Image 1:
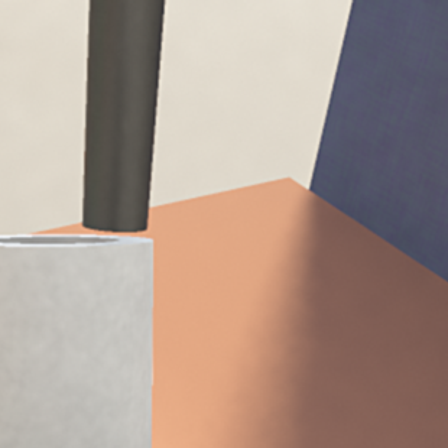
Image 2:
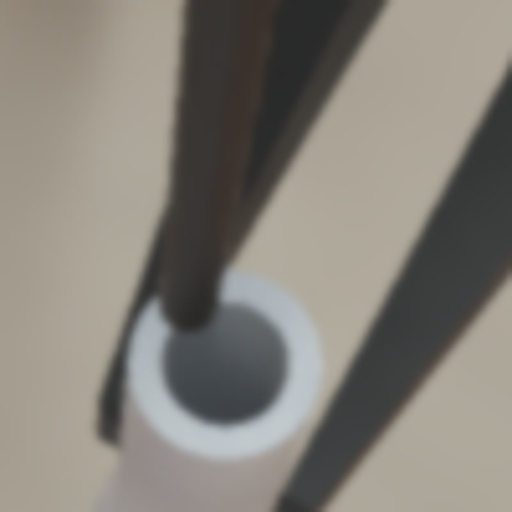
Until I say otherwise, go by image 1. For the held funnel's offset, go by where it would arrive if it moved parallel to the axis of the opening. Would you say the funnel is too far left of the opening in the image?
No
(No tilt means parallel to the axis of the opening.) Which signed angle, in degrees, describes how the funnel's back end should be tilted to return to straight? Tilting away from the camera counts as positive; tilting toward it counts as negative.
+6°
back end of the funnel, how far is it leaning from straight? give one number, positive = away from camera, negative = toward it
-6°
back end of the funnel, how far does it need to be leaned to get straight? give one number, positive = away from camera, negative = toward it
+6°
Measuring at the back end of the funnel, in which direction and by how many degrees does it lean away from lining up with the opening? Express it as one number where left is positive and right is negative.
-3°
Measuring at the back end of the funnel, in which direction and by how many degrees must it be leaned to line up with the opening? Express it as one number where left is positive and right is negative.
+3°
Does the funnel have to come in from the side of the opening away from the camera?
No
